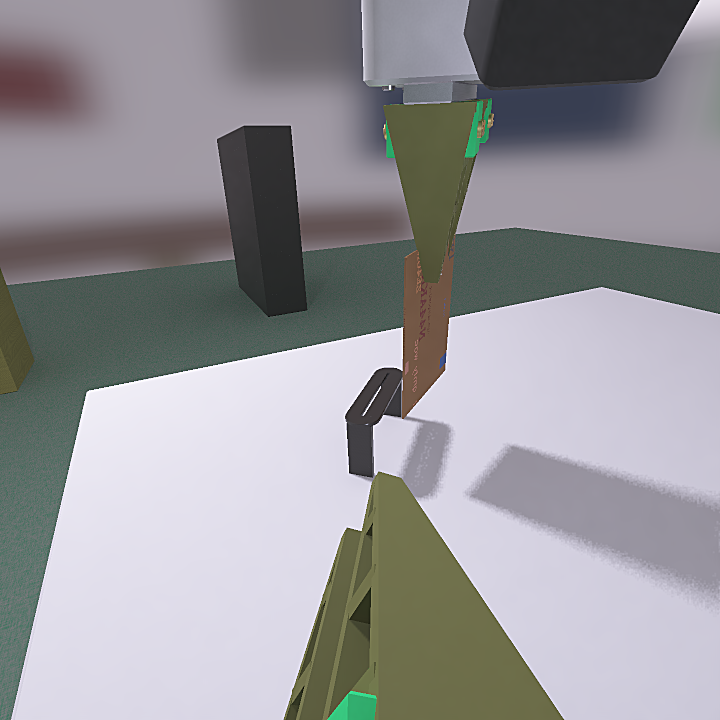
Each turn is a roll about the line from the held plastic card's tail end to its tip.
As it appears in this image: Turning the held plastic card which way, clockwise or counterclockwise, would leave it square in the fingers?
Counterclockwise
